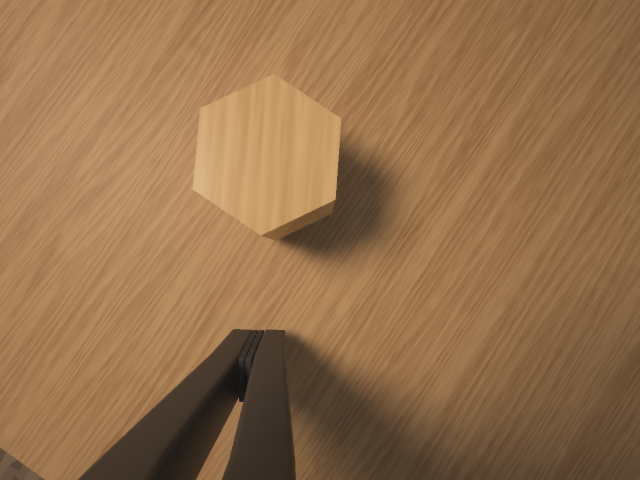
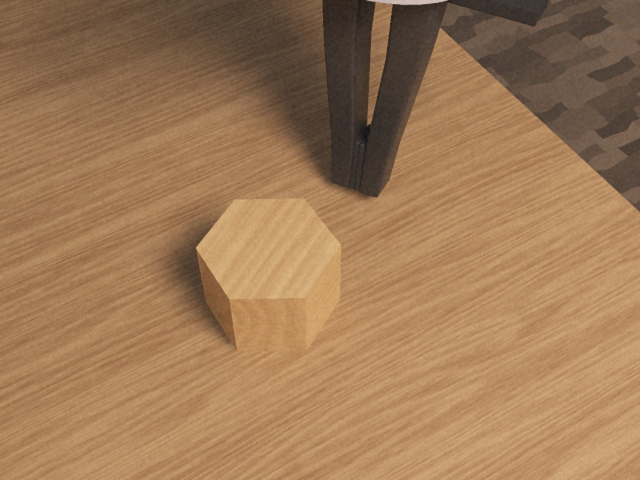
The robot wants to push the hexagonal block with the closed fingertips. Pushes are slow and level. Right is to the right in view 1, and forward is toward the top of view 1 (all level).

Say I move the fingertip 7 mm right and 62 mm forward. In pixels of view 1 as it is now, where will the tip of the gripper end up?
[275, 200]

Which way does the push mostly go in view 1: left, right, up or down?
up

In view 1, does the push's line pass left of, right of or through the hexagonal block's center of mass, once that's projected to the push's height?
Through it

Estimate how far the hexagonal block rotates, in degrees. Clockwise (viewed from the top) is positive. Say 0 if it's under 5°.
0
